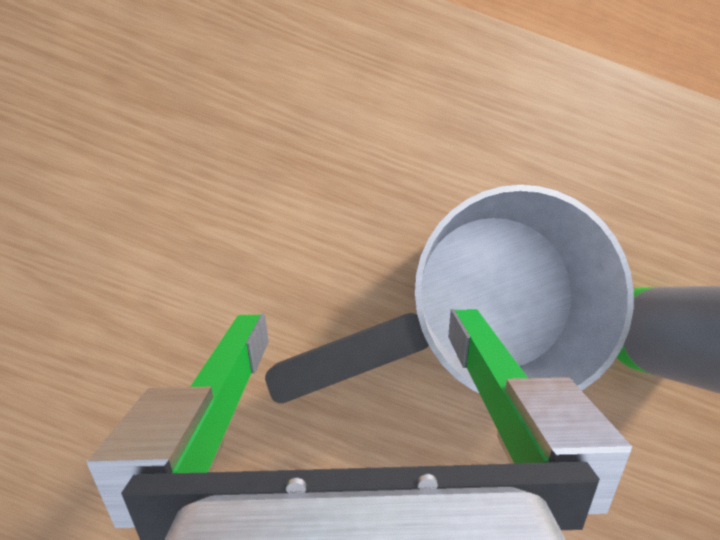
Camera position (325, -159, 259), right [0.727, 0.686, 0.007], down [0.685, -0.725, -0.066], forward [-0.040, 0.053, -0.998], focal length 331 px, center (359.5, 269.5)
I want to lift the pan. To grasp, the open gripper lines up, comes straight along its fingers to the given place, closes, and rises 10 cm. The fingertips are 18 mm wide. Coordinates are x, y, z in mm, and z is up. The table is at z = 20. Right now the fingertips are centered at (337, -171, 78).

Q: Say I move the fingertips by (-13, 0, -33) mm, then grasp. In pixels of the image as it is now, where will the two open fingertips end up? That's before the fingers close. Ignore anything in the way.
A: (266, 308) and (420, 304)

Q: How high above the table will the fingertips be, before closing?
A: 24 mm

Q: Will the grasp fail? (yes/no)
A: yes
